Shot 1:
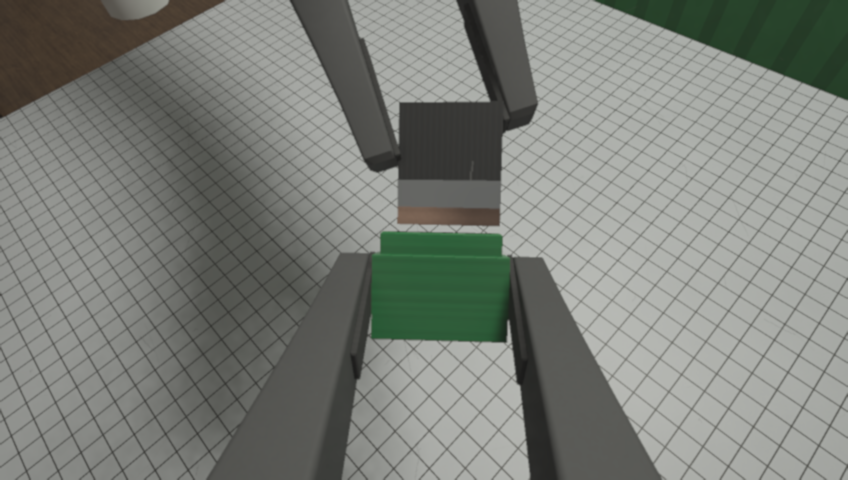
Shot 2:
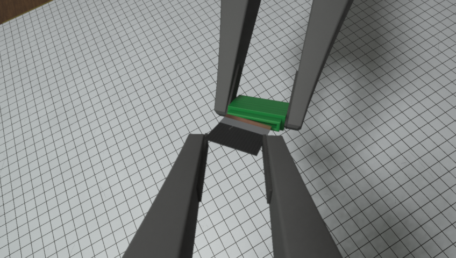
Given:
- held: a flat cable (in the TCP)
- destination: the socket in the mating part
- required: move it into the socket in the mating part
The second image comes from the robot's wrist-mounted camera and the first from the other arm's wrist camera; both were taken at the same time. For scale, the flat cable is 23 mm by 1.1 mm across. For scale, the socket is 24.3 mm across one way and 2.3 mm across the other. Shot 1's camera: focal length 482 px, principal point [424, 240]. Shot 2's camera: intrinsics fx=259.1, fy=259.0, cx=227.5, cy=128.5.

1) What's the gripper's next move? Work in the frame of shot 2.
Turn the flat cable 6 deg counterclockwise, as seen from its back end. Move the flat cable 1.4 mm right and 1.3 mm down in the image. Then guide it straight in.

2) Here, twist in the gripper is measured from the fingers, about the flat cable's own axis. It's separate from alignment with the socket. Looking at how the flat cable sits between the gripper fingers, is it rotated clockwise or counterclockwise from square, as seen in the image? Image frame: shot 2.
Clockwise

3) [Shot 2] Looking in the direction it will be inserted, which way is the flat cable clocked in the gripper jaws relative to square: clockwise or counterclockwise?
Clockwise

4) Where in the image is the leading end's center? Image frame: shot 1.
[448, 225]

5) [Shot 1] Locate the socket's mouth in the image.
[441, 232]

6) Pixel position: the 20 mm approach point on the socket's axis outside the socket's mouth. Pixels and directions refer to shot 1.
[443, 143]

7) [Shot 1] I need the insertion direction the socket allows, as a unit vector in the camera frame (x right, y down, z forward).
[-0.02, 1.00, 0.06]

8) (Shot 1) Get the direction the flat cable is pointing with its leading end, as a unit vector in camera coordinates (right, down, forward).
[-0.02, 1.00, 0.08]

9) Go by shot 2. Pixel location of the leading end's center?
[248, 120]

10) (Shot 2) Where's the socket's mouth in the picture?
[252, 122]

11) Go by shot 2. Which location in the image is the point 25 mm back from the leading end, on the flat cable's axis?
[231, 144]

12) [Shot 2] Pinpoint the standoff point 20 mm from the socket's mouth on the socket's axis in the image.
[239, 141]

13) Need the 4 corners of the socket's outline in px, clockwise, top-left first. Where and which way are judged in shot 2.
[229, 115], [276, 124], [276, 129], [229, 120]

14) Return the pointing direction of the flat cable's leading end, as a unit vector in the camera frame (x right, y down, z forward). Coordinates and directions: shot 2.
[0.35, -0.42, 0.84]

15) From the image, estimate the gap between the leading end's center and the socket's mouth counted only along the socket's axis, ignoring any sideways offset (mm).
1.7 mm

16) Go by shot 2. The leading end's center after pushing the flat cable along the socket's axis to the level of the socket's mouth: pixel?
[249, 119]

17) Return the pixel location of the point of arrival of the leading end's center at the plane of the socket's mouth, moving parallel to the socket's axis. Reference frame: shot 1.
[447, 232]
